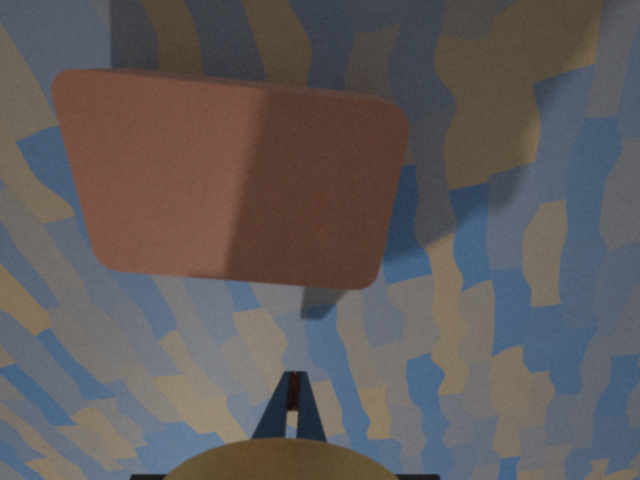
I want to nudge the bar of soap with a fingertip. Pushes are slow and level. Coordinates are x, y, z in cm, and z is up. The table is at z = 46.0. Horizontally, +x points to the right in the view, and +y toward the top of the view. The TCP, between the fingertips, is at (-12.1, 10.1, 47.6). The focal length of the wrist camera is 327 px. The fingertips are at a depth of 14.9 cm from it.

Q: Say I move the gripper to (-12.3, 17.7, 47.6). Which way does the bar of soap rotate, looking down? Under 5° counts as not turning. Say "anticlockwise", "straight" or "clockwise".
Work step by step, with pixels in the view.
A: The push goes from (295, 373) to (281, 221).
In the view, it goes mostly up.
The center of mass is at (246, 183).
The push's line passes right of the center of mass.
Pushing up, right of the center of mass, turns it counterclockwise.
Answer: anticlockwise
